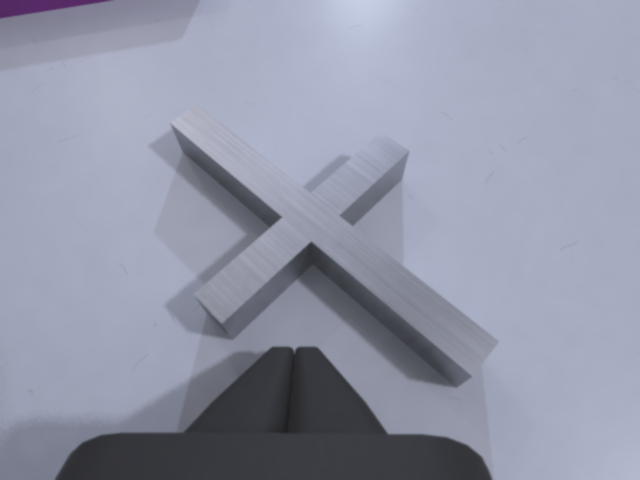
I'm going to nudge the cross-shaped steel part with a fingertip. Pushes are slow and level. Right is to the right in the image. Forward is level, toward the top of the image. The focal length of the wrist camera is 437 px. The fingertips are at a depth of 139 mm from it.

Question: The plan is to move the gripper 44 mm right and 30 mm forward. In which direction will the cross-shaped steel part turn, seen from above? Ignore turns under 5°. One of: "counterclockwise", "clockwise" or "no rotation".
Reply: counterclockwise
